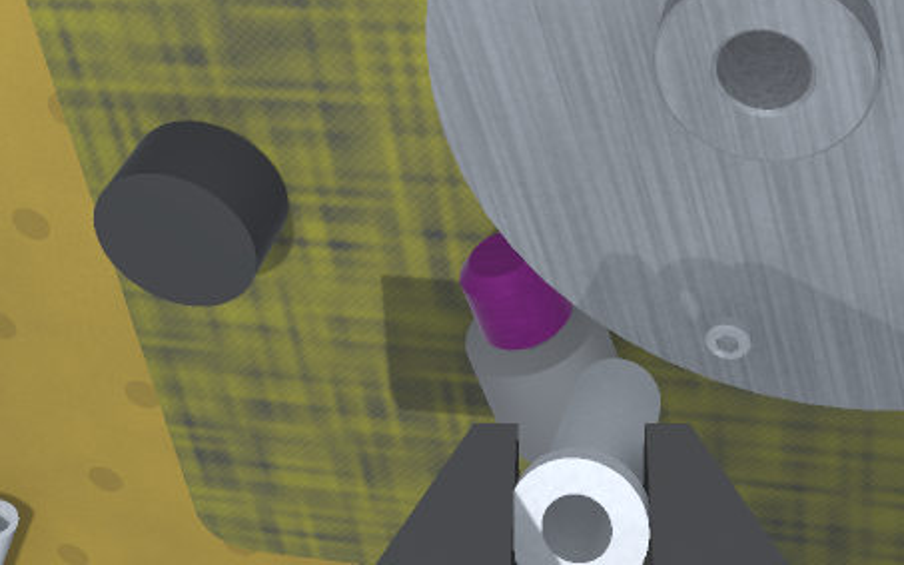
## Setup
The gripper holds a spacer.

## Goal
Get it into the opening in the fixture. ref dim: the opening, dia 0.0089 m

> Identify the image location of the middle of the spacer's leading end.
(617, 401)
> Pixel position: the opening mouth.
(763, 73)
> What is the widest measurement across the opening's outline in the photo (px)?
96 px
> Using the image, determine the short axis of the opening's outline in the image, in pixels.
78 px
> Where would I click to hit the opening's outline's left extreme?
(716, 63)
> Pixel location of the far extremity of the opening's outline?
(754, 111)
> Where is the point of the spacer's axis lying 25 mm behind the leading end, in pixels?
(577, 526)
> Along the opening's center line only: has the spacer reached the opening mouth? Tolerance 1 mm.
no
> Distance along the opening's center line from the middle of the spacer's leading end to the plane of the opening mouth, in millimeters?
17.6 mm
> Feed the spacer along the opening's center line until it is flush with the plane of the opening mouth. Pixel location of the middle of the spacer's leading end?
(647, 271)
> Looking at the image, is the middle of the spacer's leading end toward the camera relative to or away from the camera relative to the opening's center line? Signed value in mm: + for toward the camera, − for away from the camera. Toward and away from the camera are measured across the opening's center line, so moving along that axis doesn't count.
-27.4
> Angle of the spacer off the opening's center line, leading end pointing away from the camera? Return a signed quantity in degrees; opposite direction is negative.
26
